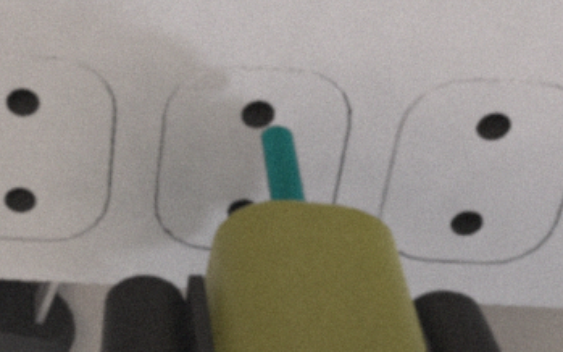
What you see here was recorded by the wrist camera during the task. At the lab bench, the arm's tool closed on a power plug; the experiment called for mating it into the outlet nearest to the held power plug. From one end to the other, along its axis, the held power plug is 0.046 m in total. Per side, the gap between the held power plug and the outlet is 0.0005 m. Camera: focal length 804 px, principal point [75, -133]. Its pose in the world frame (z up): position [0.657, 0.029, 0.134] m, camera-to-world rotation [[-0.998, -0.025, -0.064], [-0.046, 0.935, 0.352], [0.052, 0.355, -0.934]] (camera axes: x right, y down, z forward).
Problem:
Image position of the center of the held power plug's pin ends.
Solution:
[265, 177]

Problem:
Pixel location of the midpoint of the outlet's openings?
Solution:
[250, 164]

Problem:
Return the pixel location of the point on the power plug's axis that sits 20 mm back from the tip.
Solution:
[285, 316]

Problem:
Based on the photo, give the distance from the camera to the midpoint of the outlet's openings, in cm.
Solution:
13.8 cm

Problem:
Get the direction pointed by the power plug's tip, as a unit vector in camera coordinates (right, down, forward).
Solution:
[0.07, -0.53, 0.84]

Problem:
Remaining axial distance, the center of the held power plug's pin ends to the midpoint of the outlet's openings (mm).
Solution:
9 mm

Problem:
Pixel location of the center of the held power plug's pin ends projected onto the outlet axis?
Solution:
[262, 209]

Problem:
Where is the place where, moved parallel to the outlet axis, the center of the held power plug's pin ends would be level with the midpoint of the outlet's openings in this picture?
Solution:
[253, 134]

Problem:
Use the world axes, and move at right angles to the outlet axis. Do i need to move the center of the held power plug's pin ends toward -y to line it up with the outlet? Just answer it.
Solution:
no

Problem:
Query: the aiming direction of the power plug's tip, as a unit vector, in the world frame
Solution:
[-0.11, -0.20, -0.97]

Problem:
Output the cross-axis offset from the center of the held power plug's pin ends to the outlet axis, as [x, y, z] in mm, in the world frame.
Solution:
[-0.3, 5.8, 0.0]

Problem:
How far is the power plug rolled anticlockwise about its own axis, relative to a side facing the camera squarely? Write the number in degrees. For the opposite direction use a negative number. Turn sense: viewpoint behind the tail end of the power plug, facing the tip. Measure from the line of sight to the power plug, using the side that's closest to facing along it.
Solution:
-14.5

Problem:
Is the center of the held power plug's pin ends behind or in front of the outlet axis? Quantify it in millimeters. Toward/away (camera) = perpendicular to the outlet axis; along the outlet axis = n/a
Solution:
in front, 6 mm

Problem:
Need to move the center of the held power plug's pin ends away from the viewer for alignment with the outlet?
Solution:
yes

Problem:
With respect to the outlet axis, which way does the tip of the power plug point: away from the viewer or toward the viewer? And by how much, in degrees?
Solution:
toward, 10.2°

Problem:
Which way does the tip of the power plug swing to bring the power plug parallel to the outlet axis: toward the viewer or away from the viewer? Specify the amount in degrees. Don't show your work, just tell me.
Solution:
away, 10.2°

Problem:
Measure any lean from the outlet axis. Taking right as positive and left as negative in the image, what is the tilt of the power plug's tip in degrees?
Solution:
6.1°

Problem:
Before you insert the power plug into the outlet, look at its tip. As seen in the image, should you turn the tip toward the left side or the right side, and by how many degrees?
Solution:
The left side, 6.1 degrees
